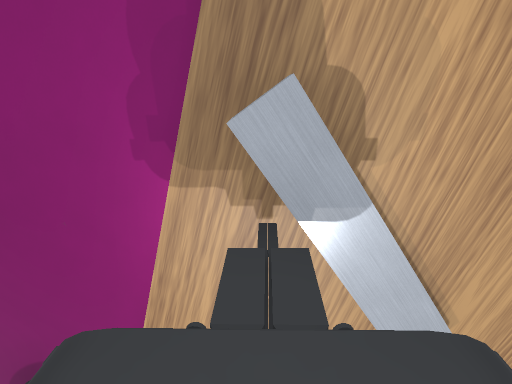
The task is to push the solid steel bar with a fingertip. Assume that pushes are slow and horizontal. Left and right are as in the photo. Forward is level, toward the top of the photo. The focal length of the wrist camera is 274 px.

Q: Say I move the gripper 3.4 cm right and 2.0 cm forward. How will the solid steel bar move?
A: It slides, and turns clockwise by about 15° (seen from above).

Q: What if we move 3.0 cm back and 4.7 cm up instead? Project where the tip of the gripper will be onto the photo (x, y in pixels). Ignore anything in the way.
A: [267, 366]
